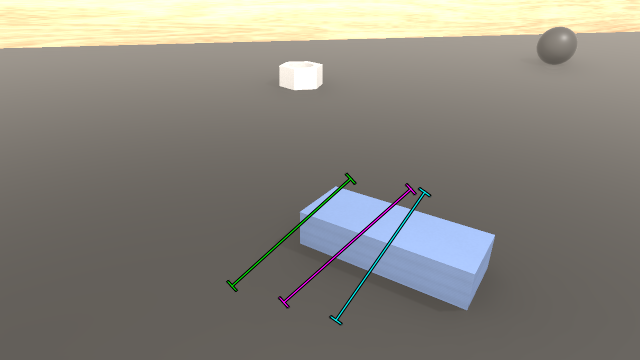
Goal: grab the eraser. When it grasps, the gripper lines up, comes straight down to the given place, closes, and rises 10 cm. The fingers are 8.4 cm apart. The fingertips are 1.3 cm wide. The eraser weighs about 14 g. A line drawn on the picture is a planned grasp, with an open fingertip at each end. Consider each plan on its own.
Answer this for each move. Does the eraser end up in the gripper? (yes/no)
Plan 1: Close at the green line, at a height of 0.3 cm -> yes
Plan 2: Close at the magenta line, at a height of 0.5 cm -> yes
